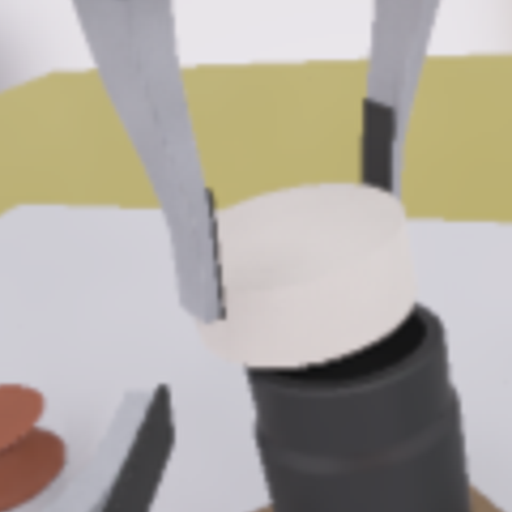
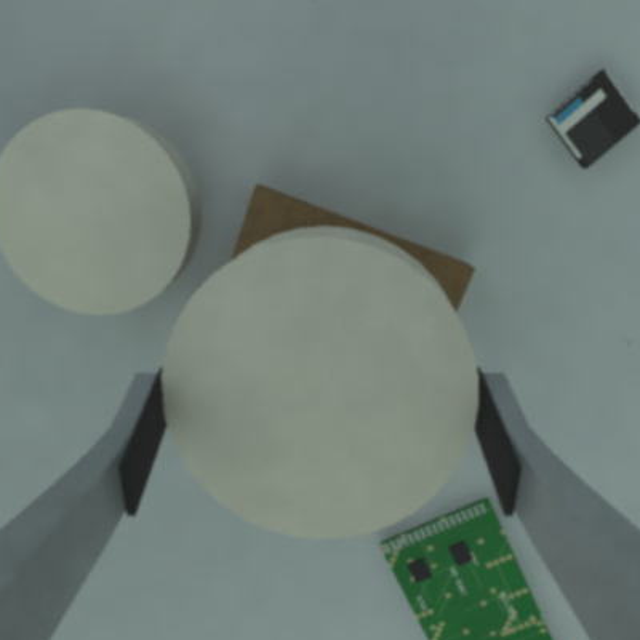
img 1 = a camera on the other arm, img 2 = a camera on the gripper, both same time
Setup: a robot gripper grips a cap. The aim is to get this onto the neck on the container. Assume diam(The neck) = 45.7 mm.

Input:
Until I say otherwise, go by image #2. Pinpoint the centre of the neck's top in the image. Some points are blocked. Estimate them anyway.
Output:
(328, 401)
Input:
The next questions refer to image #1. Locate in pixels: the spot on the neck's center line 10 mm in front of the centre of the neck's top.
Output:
(336, 298)
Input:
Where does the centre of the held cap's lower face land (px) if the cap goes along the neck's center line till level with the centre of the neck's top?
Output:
(313, 332)
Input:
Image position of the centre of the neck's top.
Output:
(343, 338)
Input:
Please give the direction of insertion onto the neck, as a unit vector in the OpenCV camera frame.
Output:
[0.13, 0.83, 0.54]
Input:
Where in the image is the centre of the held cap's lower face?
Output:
(307, 306)
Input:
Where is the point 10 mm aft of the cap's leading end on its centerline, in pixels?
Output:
(298, 266)
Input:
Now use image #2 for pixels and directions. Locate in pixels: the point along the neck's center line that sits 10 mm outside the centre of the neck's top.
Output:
(329, 419)
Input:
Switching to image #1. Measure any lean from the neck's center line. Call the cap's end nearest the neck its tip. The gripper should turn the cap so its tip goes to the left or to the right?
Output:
So the tip goes to the left.
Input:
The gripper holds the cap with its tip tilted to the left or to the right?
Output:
The tip is tilted to the right.
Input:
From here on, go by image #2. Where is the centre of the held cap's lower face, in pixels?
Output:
(324, 367)
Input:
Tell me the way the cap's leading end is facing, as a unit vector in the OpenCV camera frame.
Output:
[0.07, -0.32, 0.95]
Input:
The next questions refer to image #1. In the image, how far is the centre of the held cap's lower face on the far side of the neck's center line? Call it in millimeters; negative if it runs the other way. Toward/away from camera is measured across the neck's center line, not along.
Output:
6.0
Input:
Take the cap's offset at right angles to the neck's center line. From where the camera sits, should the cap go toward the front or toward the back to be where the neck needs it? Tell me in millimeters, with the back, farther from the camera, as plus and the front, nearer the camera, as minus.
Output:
-6.0 mm
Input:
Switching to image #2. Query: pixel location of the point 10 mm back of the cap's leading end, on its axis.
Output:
(321, 383)
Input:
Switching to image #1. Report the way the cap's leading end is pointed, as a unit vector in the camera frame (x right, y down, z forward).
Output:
[0.17, 0.79, 0.59]
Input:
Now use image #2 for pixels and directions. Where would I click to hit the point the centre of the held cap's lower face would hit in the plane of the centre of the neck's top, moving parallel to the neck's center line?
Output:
(324, 358)
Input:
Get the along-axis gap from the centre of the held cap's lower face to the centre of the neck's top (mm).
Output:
6.6 mm
